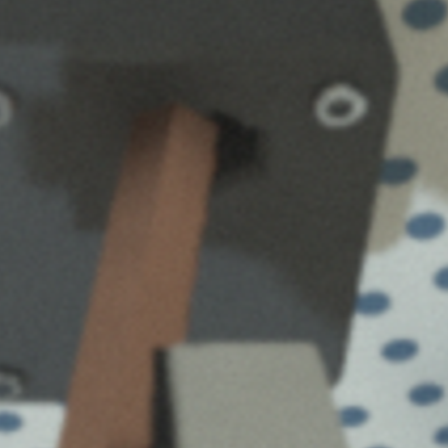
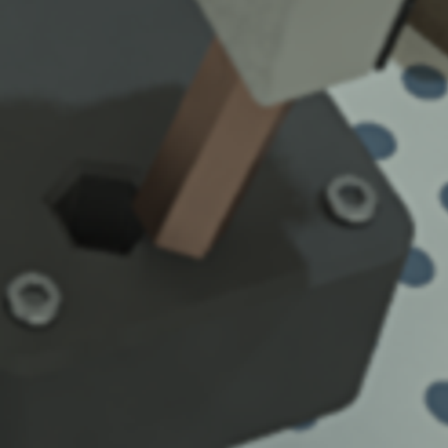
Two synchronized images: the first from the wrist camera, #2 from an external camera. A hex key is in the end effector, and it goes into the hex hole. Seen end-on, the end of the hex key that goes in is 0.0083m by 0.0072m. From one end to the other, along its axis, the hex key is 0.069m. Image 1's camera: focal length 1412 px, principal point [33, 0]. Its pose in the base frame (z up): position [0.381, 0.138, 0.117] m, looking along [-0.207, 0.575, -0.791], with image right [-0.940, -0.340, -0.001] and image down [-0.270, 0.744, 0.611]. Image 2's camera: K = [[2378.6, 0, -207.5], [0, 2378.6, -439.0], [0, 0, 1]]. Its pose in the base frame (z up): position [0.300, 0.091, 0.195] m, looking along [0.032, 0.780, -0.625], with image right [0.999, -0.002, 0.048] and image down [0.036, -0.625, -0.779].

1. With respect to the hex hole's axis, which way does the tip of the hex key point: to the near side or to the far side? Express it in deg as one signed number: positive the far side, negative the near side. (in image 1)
2

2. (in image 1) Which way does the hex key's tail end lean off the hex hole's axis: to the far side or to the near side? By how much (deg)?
2 deg to the near side

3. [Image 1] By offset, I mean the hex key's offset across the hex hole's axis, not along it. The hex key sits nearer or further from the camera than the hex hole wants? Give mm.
Nearer, 5.3 mm.

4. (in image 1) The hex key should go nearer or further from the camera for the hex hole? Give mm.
Further, 5.3 mm.

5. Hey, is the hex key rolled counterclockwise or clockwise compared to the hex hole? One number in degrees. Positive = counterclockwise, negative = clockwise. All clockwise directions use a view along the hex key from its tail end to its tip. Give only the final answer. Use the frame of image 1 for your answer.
0
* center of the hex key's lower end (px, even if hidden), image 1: [175, 133]
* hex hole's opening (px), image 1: [214, 154]
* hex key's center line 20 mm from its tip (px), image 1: [140, 308]
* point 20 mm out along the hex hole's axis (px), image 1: [239, 329]
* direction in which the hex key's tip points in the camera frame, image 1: [0.21, -0.59, 0.78]
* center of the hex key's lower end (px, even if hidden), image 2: [176, 222]
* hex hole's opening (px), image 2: [106, 207]
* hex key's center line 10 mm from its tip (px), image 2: [216, 144]
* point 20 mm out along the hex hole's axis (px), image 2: [138, 56]
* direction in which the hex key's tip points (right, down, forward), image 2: [-0.24, 0.80, 0.55]
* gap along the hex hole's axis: 2.3 mm
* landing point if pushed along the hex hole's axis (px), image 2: [172, 238]
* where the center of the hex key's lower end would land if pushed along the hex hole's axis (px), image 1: [173, 116]

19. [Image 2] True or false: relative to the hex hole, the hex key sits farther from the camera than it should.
False

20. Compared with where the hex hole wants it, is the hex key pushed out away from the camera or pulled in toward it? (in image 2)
Pulled in

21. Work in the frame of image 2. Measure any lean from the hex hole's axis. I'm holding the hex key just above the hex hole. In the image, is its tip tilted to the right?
No

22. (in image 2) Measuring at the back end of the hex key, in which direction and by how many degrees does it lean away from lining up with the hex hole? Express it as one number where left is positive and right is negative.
-10°

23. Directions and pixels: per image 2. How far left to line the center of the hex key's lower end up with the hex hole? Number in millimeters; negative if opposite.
6.0
